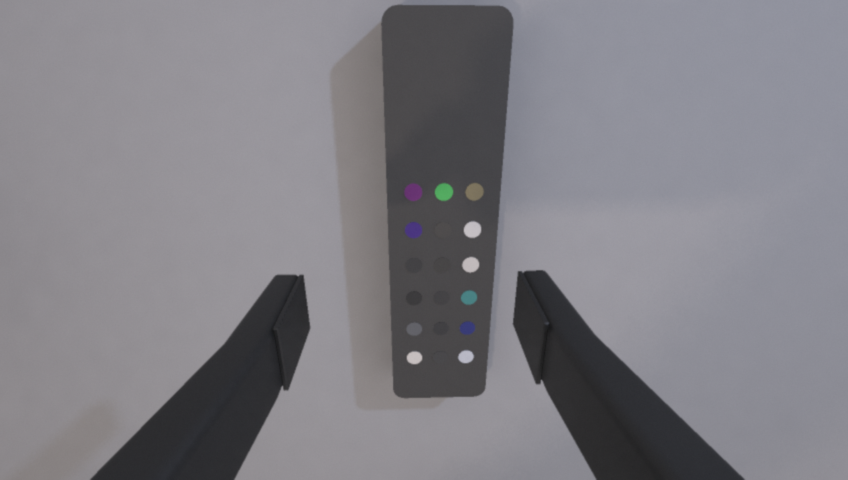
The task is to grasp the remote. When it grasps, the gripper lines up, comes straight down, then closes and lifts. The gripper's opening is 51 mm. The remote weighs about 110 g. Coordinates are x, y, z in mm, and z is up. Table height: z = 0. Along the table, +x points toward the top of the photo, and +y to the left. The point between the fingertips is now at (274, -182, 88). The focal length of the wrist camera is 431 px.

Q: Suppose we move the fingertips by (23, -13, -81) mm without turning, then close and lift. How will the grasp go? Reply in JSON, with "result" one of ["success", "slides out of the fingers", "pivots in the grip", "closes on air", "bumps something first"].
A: {"result": "success"}
